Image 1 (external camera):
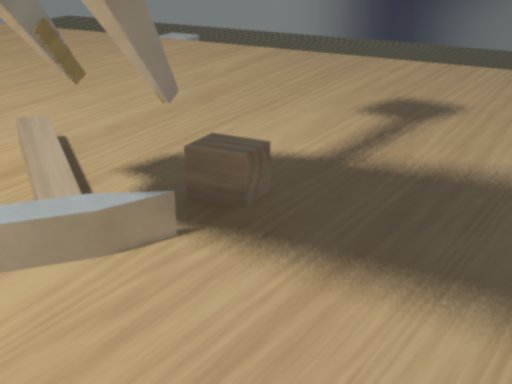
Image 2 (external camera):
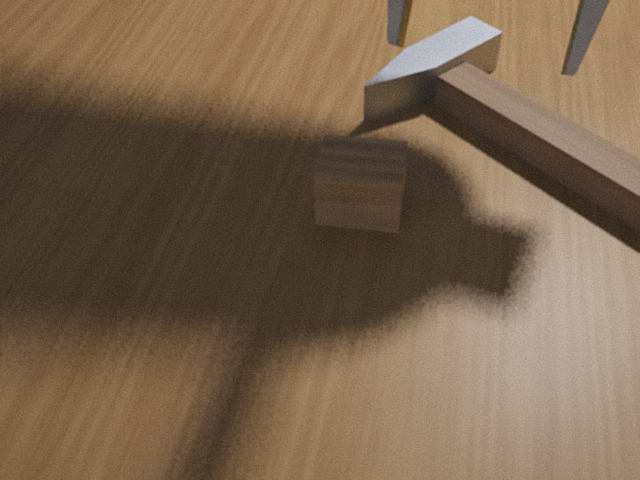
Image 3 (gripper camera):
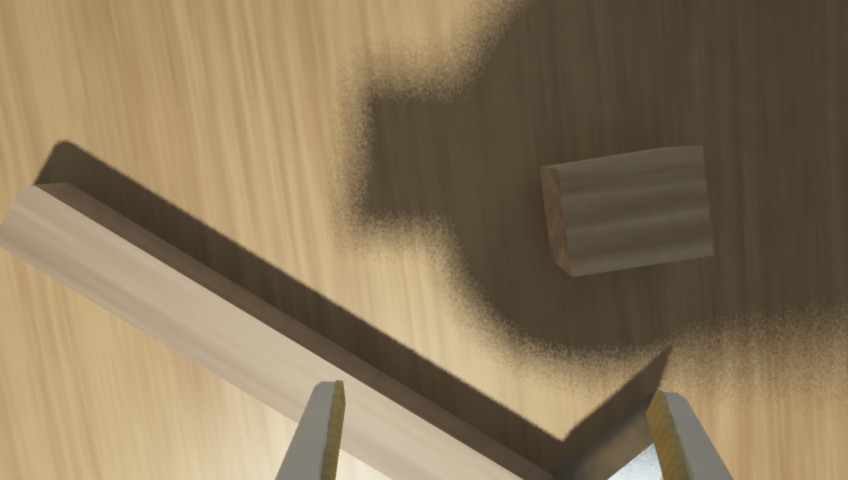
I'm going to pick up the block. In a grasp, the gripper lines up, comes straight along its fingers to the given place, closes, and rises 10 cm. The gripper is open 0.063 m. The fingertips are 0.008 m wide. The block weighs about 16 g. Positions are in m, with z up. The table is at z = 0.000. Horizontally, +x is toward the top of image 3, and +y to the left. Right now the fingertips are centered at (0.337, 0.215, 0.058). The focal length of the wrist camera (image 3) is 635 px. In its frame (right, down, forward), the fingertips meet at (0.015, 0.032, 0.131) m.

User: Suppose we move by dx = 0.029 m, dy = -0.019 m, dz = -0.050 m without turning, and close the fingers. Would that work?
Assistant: No.
